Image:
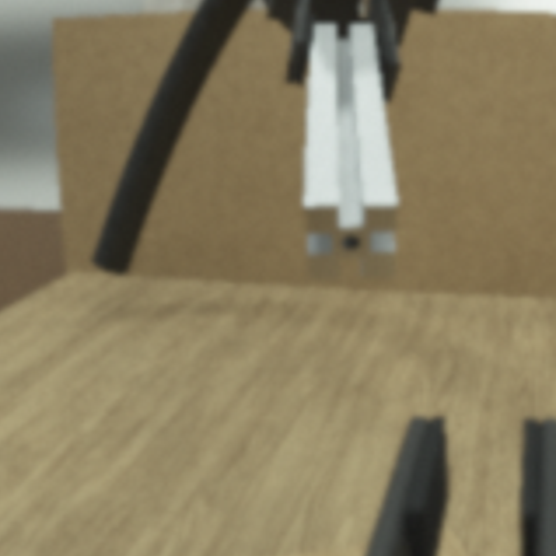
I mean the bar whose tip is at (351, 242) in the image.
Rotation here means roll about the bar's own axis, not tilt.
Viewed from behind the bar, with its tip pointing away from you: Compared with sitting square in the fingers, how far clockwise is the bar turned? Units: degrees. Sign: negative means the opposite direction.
13
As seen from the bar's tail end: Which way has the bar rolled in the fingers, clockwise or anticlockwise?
clockwise
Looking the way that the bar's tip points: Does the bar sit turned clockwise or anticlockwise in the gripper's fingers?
clockwise
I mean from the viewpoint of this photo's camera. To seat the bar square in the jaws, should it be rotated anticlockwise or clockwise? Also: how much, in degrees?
clockwise, 13 degrees
